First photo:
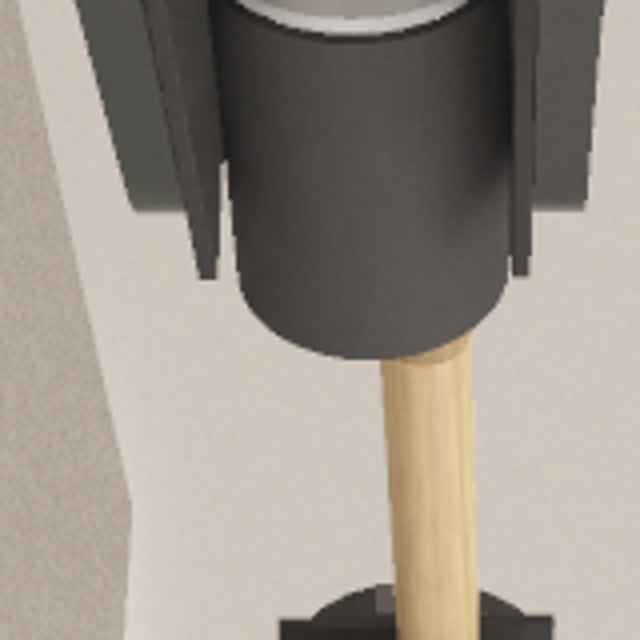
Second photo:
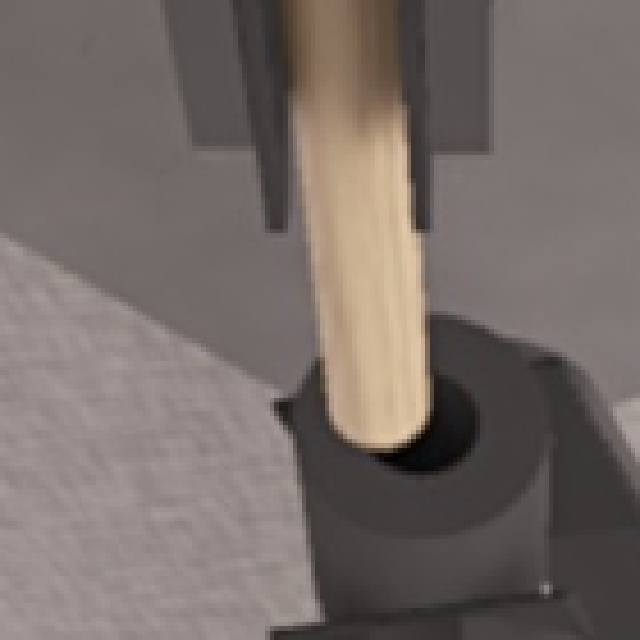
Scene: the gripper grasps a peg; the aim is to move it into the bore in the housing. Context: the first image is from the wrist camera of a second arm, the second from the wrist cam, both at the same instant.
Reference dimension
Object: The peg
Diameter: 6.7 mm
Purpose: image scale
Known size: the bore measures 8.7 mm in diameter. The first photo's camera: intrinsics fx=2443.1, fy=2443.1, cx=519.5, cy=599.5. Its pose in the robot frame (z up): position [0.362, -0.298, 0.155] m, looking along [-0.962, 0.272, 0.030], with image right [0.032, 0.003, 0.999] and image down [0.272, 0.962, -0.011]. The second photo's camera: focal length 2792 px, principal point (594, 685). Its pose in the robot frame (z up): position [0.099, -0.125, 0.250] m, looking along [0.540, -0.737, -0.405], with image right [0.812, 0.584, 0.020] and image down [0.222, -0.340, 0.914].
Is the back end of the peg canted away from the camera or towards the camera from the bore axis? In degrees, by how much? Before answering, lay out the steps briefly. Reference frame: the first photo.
Tip at (424, 324)
30 mm back along its center line: (436, 593)
If it were straight, that would be at (432, 593)
The difference has a component of 0.0 px away from the camera
At about 9.35 px/mm, that's 0.0 / 9.35 = 0.0 mm
Its back end leans asin(0.0 / 30) = 0° that way
=> 0°

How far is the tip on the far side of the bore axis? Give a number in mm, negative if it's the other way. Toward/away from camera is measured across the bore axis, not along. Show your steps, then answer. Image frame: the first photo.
The first photo: tip at (424, 324), bore at (373, 265)
The second photo: tip at (379, 409), bore at (420, 423)
Let g be the gap along the axis, d the offset away from the first photo's camera, and s the offset to the right in the first photo
s ≈ 3.4 mm
In the first photo it looks 4.4 mm out along the axis: 0.74 g - 0.67 d + 0.01 s = 4.4
In the second photo it looks -2.8 mm across the axis (right is positive): -1.0 d - 0.09 s = -2.8
Solving: g = 8.2 mm, d = 2.5 mm
=> 2.5
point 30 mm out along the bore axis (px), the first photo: (388, 552)
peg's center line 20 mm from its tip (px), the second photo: (365, 255)
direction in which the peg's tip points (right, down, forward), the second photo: [-0.03, 0.39, 0.92]
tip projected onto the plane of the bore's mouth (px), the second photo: (383, 464)
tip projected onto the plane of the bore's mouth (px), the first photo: (421, 239)

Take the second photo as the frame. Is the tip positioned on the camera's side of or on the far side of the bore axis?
camera's side

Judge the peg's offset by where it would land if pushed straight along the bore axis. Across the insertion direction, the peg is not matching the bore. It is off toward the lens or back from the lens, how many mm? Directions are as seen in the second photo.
Toward the lens, 3.1 mm.
